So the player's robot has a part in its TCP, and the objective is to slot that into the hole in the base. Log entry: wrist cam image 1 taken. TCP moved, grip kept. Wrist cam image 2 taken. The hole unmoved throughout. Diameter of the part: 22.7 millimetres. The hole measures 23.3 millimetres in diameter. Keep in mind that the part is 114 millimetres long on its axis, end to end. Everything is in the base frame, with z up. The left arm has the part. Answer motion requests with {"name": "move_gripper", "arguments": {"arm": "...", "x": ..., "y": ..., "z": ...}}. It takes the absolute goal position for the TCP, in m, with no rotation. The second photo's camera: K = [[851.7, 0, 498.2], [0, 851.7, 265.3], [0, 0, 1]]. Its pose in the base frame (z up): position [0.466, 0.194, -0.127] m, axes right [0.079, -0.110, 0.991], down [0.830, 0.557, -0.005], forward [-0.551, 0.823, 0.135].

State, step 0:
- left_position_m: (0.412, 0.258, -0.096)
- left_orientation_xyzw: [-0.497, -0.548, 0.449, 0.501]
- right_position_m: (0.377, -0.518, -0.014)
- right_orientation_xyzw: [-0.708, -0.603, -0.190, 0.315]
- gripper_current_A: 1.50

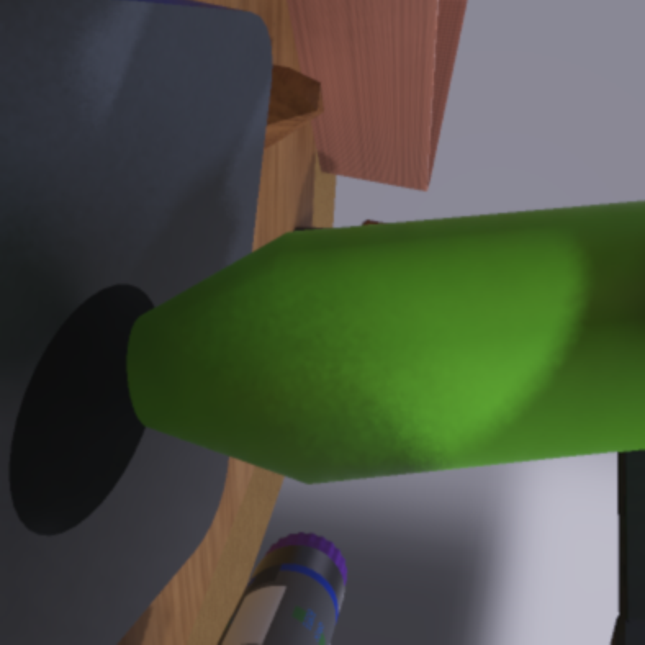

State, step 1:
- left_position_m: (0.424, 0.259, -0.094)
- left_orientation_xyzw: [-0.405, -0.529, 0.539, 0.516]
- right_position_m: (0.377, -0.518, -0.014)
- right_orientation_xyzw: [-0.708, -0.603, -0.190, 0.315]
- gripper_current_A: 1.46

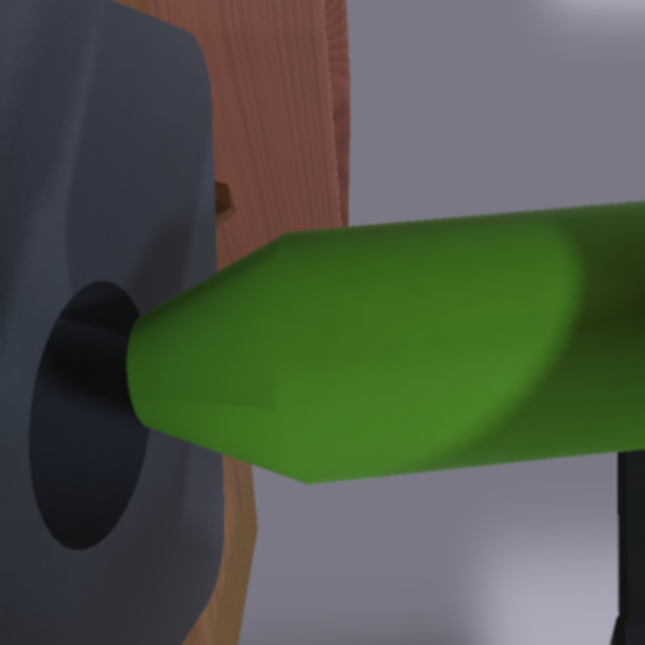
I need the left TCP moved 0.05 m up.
{"name": "move_gripper", "arguments": {"arm": "left", "x": 0.424, "y": 0.259, "z": -0.044}}

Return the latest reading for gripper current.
1.46 A
